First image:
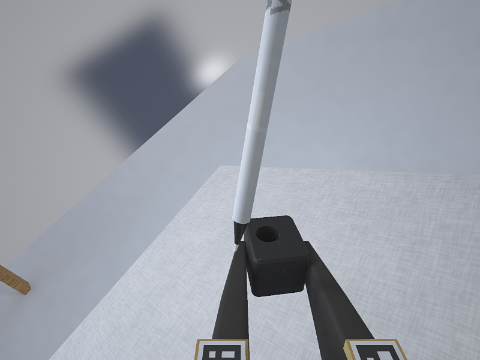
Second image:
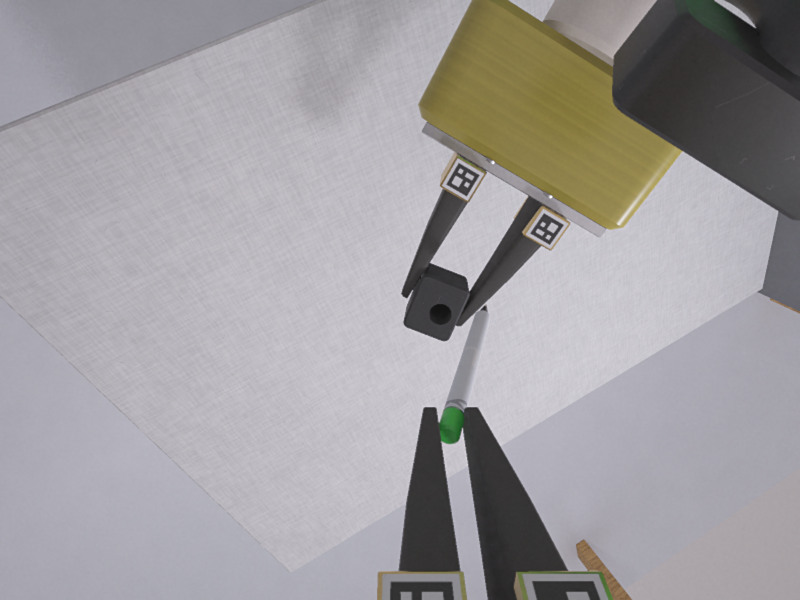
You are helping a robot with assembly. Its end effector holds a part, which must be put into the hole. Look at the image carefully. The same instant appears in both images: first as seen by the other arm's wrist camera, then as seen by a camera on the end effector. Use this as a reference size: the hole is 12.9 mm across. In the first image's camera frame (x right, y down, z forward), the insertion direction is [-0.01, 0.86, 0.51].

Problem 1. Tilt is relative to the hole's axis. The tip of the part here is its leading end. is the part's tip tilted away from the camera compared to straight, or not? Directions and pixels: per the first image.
no
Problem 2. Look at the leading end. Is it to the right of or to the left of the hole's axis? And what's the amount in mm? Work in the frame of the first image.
15.6 mm left
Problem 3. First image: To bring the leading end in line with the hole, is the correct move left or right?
right
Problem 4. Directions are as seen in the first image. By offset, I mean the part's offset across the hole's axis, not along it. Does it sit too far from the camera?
No.
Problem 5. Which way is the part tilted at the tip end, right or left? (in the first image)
Left
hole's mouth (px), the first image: (267, 233)
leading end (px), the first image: (235, 250)
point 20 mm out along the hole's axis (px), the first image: (269, 203)
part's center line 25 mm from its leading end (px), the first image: (244, 203)
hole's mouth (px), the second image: (440, 314)
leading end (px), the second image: (485, 304)
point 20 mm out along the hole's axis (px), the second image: (440, 328)
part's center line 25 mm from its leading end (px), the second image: (480, 323)
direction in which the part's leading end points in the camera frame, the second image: [0.27, -0.37, 0.89]
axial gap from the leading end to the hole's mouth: 7.0 mm
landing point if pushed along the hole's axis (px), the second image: (484, 300)
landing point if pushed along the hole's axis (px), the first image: (235, 261)
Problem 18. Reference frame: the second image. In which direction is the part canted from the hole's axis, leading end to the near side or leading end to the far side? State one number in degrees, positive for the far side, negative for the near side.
-1
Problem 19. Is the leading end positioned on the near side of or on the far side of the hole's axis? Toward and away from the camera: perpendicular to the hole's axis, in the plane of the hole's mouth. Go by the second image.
near side
